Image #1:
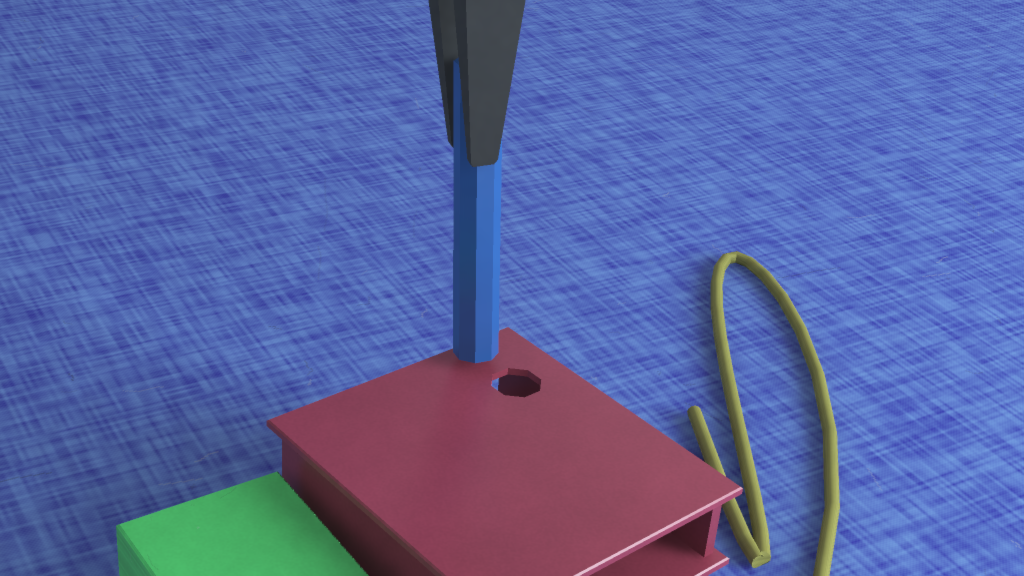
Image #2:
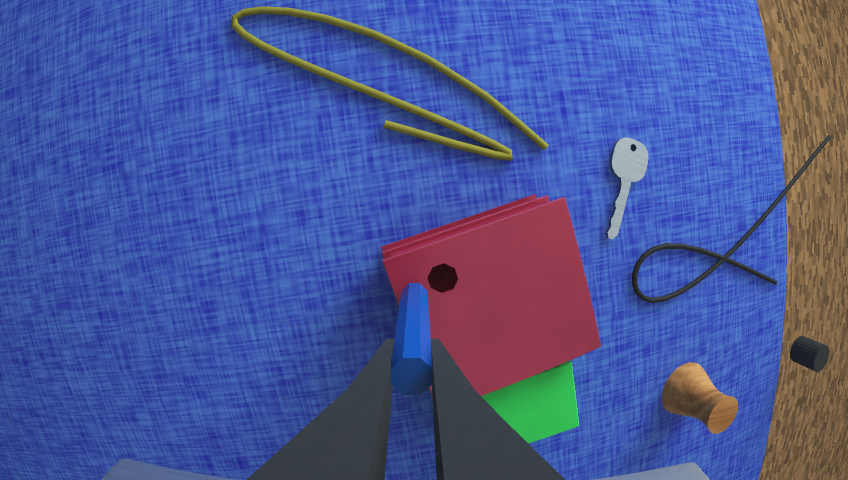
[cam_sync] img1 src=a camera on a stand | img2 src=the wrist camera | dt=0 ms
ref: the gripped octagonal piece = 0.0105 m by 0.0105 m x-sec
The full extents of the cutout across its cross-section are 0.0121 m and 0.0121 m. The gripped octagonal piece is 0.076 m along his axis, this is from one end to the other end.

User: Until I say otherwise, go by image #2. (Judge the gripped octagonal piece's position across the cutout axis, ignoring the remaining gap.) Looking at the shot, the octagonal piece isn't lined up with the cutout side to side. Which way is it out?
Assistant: Left
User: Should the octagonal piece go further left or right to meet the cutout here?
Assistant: right
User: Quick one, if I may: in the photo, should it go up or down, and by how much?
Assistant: Up, 6 mm
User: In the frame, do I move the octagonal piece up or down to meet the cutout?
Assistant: up
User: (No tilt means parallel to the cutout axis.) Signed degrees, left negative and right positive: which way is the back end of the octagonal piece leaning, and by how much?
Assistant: -5.4°
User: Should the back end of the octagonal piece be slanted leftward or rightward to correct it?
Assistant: It should be slanted rightward.
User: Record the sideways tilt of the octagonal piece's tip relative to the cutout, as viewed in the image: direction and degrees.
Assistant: Right, 5.4°
